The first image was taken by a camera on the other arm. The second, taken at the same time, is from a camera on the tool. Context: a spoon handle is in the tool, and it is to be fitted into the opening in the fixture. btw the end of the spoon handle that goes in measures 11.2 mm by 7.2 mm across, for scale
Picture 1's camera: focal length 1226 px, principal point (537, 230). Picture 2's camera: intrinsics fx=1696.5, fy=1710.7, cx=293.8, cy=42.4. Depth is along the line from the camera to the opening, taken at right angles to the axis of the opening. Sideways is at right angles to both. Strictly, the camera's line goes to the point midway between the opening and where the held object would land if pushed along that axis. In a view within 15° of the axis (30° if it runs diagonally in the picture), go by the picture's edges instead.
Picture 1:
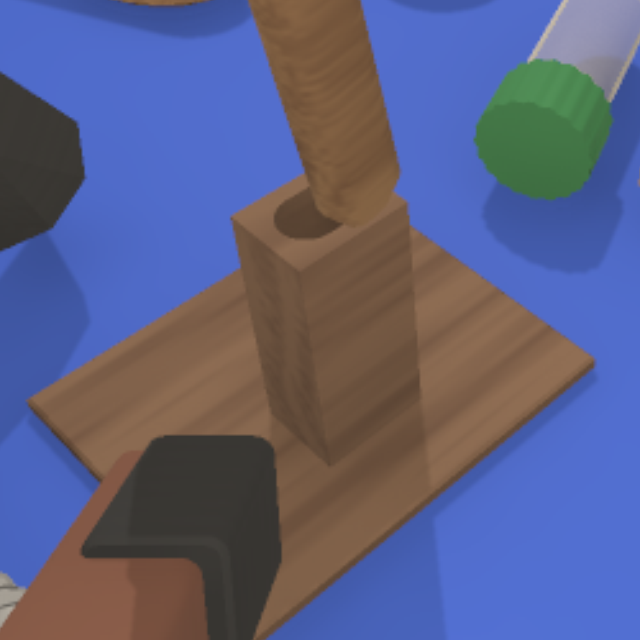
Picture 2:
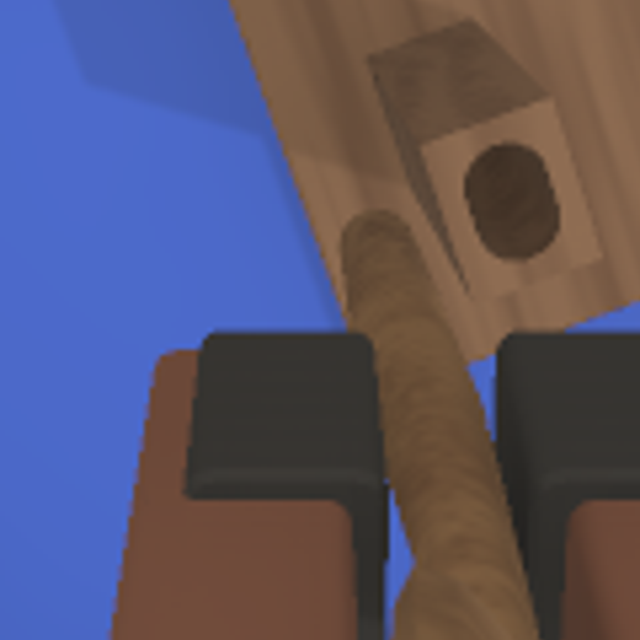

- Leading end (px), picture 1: (363, 206)
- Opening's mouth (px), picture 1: (320, 209)
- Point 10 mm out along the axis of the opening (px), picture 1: (312, 151)
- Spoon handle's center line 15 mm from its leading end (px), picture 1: (339, 120)
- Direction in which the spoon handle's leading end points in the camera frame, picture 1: [0.06, 0.61, 0.79]
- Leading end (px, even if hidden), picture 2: (383, 258)
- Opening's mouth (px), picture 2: (512, 202)
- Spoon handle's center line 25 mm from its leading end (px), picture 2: (399, 317)
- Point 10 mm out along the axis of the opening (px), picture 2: (534, 233)
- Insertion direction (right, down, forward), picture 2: [-0.09, -0.21, 0.97]
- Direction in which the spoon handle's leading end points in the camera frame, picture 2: [0.00, -0.06, 1.00]
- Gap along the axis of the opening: 12.7 mm
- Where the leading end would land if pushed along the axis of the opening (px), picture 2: (366, 217)
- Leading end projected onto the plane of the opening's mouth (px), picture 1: (371, 280)
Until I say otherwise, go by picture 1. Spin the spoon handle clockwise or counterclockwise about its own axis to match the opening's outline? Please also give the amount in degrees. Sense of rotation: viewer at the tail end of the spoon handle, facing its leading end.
3.3° clockwise
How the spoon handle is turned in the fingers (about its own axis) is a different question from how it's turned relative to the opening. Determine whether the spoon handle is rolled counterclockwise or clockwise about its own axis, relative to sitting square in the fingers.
Counterclockwise
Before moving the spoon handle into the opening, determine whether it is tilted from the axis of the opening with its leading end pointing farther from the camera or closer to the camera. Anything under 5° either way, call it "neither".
Farther
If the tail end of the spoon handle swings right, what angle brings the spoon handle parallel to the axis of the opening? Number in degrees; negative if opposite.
+6.6
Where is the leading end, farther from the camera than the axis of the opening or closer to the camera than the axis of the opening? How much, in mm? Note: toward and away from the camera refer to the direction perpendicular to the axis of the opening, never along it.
14.4 mm closer
